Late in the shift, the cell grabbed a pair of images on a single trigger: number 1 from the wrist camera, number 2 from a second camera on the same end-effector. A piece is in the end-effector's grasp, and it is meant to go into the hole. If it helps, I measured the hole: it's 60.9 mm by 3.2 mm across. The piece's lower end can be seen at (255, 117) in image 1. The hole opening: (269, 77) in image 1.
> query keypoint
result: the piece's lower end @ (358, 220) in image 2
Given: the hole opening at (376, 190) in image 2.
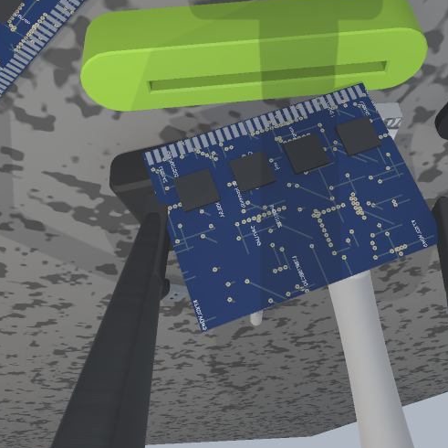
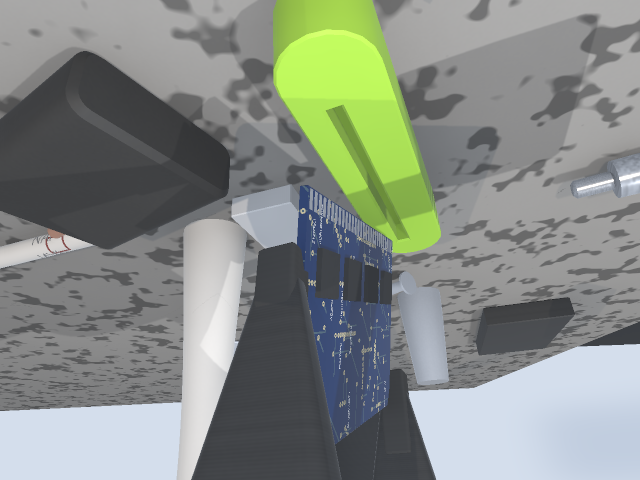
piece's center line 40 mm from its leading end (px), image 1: (317, 262)
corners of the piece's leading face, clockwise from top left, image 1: (145, 151), (359, 83), (357, 86), (146, 154)
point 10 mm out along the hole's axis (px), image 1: (274, 105)
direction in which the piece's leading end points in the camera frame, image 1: [-0.35, -0.89, 0.30]
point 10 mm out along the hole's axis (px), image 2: (381, 226)
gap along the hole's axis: 9.5 mm
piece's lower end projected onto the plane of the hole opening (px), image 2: (354, 185)
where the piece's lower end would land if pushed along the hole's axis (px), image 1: (251, 91)

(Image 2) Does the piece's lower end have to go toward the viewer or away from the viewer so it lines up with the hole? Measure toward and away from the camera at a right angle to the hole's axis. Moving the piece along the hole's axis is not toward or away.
away

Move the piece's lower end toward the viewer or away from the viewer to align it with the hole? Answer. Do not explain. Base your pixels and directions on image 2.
away

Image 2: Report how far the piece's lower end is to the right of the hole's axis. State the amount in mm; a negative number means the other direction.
-5.1

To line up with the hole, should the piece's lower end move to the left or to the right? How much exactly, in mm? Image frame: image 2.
right, 5.1 mm

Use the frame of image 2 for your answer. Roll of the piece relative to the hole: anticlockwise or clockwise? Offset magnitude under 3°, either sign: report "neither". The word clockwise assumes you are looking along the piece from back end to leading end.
neither

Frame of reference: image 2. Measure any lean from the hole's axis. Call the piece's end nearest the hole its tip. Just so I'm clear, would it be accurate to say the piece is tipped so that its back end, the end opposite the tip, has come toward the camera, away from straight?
No
